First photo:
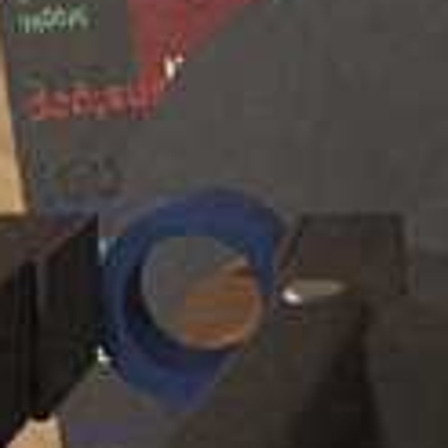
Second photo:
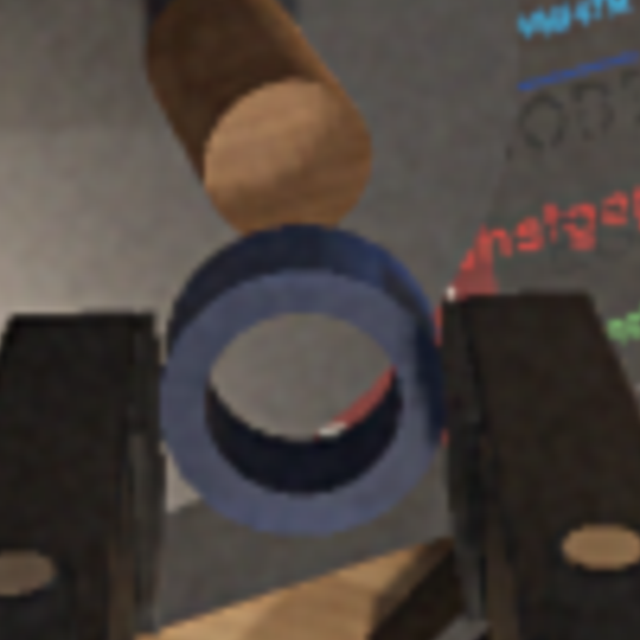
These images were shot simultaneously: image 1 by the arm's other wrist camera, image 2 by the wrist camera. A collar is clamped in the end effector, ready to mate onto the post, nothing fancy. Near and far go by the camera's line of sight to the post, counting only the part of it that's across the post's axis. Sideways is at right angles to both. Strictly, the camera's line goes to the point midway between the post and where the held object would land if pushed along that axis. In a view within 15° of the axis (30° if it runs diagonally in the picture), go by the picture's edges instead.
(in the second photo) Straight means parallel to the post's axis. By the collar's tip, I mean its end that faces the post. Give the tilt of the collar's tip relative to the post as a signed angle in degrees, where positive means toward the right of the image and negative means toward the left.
+11°
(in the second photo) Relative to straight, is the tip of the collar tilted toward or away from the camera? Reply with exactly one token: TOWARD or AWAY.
AWAY
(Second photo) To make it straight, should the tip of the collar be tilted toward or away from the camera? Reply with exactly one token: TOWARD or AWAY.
TOWARD
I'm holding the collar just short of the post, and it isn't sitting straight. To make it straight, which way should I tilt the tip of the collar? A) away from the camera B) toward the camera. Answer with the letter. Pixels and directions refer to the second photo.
B
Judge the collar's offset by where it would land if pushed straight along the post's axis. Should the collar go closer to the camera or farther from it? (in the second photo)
Closer
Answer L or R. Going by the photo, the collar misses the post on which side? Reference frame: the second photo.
L
